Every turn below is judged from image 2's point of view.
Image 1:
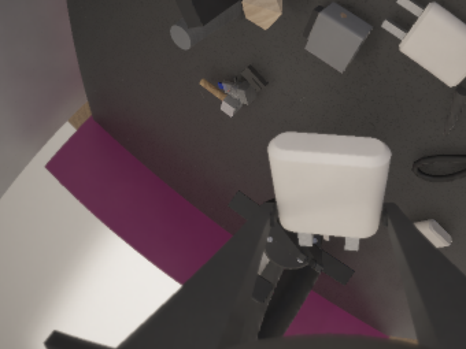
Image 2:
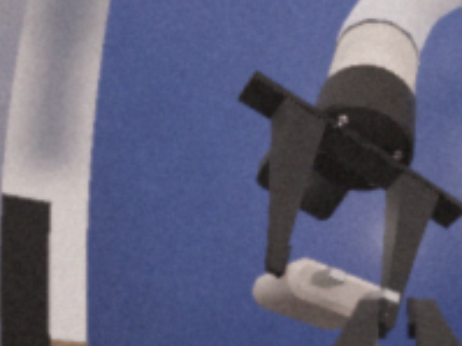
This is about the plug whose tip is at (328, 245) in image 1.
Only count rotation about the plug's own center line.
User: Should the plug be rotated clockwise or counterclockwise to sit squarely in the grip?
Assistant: clockwise
